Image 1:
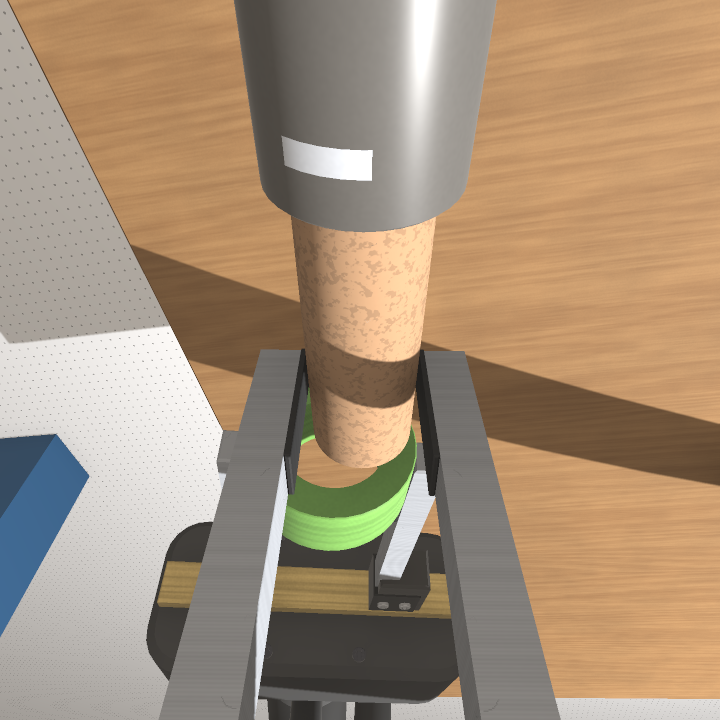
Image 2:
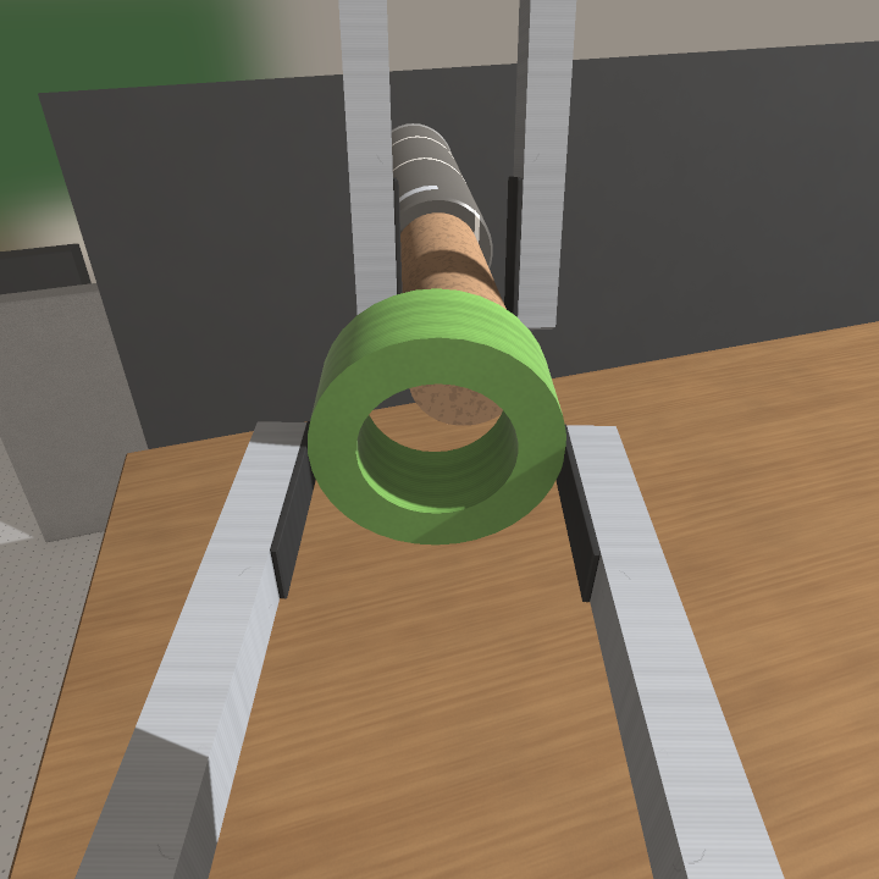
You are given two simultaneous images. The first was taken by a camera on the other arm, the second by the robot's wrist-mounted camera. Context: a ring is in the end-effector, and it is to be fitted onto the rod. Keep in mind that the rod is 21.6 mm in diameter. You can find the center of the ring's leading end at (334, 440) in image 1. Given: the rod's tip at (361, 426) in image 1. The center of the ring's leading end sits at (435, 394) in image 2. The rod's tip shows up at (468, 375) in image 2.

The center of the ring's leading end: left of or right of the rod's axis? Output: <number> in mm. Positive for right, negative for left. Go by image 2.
-6.3
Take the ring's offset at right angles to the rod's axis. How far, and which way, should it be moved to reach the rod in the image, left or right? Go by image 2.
6.3 mm right
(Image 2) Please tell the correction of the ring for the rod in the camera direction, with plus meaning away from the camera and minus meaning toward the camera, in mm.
+1.3 mm
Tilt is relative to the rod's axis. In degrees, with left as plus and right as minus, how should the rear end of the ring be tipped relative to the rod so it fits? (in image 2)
-4°
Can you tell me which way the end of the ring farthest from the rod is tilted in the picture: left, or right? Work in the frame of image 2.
Left
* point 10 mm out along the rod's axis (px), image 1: (361, 450)
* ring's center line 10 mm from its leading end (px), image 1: (332, 463)
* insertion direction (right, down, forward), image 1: [0.00, -0.67, -0.74]
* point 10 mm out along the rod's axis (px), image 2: (476, 406)
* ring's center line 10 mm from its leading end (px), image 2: (436, 428)
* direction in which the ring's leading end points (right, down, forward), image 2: [-0.02, -0.59, 0.81]
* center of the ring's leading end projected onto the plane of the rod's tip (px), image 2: (432, 377)
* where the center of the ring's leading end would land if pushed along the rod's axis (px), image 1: (333, 425)
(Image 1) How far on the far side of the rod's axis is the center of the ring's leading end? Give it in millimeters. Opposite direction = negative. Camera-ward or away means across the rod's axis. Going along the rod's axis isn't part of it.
0.3
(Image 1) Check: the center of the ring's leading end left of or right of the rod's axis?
left
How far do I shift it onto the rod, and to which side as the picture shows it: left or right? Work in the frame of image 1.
6.4 mm to the right
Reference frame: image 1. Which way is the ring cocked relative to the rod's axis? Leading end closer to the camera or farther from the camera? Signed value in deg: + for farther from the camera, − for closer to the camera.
-1
